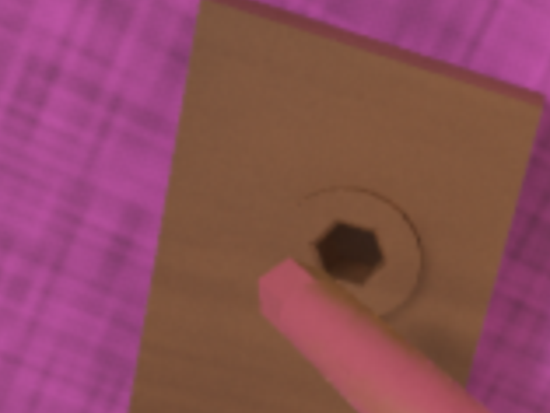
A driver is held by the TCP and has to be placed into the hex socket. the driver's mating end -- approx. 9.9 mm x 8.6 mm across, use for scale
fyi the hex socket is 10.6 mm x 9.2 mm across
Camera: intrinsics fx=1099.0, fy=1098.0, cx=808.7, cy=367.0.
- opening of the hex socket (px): [349, 256]
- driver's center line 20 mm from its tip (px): [349, 343]
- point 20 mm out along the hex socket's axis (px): [321, 295]
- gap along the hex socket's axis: 21 mm
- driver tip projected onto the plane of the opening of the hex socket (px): [323, 249]
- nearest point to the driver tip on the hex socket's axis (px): [320, 296]
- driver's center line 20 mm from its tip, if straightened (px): [250, 339]
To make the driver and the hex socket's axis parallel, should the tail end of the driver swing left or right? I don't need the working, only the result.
left
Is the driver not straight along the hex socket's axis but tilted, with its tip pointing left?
yes
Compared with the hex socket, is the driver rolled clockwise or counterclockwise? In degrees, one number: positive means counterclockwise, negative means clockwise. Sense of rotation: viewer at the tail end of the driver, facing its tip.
-15
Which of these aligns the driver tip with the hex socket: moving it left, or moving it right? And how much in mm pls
right, 4 mm
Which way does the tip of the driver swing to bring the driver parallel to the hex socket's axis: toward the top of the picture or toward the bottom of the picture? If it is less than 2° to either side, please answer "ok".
down
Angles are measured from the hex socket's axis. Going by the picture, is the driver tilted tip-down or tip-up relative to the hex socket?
tip-up
